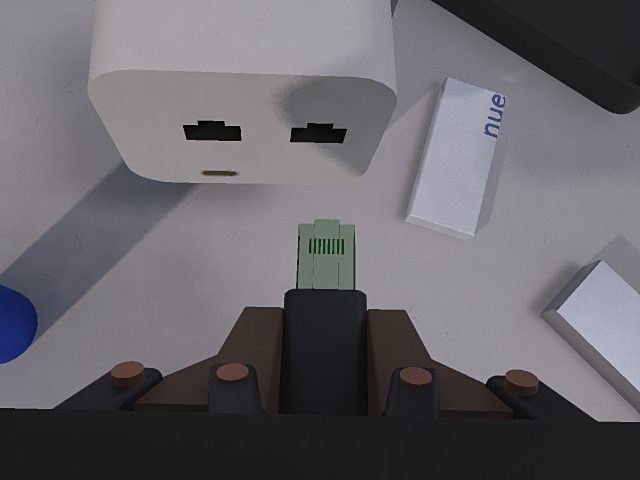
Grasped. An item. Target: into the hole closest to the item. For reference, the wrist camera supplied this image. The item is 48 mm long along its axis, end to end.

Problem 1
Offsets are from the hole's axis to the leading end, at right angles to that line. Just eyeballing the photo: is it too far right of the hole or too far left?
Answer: It's too far right.
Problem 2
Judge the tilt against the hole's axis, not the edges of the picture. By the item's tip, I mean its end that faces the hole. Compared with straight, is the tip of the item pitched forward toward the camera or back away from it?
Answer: The tip is pitched back away from the camera.
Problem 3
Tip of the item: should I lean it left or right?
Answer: Left.
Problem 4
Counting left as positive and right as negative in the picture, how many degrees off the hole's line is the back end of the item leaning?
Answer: 3°
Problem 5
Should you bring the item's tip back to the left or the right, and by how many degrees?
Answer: The left, 3°
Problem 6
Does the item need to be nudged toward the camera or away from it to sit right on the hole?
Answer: Away from it
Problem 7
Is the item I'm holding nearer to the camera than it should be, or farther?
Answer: It's nearer than it should be.
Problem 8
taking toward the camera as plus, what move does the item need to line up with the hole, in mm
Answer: -2 mm
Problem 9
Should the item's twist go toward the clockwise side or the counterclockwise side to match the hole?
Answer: clockwise
